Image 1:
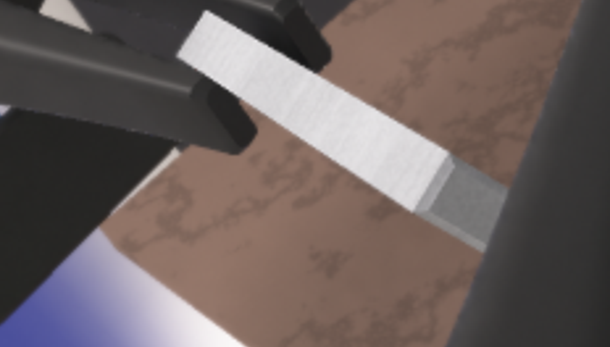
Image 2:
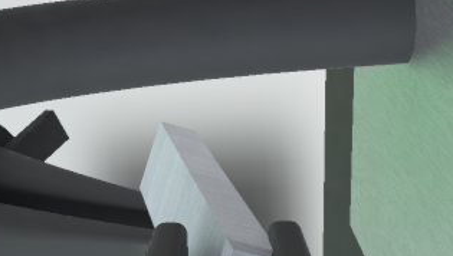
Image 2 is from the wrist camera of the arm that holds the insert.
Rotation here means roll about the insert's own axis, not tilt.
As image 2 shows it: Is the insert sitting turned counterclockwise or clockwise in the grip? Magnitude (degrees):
clockwise, 19.1°
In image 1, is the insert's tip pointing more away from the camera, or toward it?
toward
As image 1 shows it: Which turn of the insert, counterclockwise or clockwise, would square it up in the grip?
clockwise
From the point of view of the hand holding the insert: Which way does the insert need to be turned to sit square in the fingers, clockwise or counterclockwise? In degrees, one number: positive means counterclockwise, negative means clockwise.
+19.1
